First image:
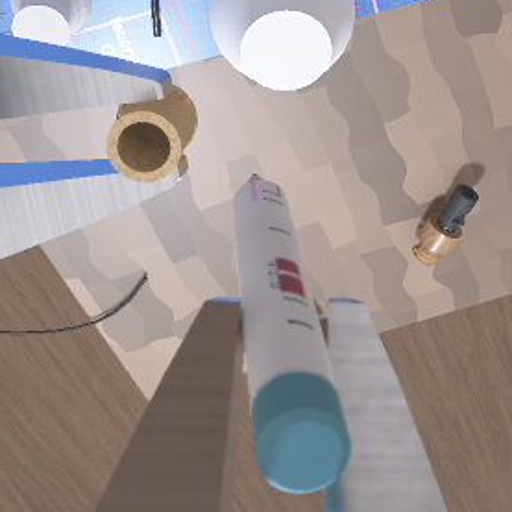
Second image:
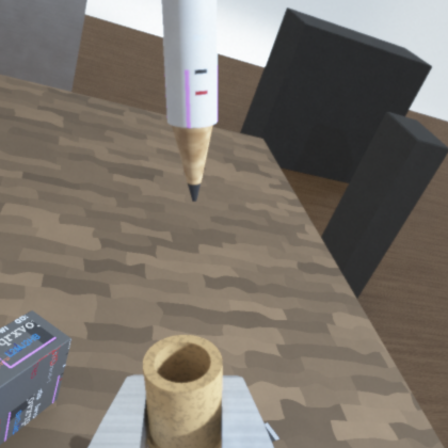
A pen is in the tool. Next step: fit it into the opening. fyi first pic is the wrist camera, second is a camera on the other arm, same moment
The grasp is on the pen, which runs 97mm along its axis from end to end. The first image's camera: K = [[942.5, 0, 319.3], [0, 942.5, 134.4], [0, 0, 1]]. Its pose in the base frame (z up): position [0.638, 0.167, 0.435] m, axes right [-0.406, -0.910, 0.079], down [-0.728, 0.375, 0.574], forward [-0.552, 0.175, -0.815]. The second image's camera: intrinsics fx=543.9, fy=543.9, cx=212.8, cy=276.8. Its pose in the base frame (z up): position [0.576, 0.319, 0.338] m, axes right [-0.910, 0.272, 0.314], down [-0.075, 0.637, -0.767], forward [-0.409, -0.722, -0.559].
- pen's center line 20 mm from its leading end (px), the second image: (192,112)
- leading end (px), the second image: (194,200)
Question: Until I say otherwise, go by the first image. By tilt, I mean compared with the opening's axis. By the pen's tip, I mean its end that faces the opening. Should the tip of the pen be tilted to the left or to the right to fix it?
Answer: The tip should be tilted to the right.
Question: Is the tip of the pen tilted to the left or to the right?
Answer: The tip is tilted to the left.
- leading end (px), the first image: (254,176)
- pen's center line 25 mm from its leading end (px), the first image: (262,219)
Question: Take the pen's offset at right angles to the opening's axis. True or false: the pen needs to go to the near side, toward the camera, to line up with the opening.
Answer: False
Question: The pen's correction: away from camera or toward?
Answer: Away from the camera.
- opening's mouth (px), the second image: (182,361)
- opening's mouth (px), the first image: (143,147)
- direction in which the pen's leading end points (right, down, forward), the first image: [-0.12, -0.27, 0.96]
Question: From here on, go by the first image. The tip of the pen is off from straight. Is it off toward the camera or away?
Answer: away
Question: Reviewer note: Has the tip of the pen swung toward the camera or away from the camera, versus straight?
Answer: The tip has swung 3° away from the camera.
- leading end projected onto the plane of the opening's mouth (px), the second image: (196,287)
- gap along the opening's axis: 25.1 mm
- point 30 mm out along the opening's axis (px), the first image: (121,192)
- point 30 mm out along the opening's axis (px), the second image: (176,246)
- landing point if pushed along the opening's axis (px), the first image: (258,140)
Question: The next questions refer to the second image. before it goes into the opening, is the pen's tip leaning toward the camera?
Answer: yes
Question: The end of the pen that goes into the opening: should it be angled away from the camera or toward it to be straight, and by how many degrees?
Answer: Away from the camera, 6°
